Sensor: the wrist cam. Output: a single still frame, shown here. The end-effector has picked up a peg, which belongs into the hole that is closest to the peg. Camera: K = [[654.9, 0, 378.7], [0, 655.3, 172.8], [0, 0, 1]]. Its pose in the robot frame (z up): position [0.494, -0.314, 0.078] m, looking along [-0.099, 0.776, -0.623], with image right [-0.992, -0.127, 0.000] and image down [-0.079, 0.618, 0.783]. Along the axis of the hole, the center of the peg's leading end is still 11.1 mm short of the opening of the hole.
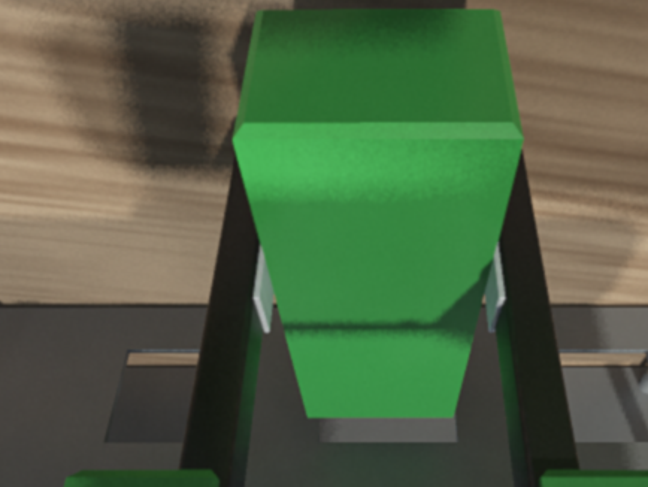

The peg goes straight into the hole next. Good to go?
Not yet. Move the peg 1.8 mm right and 1.1 mm closer to the camera. Then slide it straight in.
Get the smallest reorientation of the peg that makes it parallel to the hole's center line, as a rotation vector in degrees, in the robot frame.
[0, 0, 0]
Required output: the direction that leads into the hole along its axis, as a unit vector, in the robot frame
[-0.13, 0.99, 0.00]
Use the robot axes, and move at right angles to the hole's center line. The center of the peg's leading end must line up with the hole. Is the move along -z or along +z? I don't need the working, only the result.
+z
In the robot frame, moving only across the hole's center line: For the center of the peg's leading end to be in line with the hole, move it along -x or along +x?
-x
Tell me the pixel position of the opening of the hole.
(387, 393)
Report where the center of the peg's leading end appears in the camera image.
(380, 370)
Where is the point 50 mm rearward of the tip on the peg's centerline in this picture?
(379, 250)
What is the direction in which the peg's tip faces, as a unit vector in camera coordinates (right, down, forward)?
[0.00, 0.62, 0.78]
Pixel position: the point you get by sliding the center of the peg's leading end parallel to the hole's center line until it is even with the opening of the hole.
(380, 388)
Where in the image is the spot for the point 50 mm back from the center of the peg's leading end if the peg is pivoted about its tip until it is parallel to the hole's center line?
(380, 250)
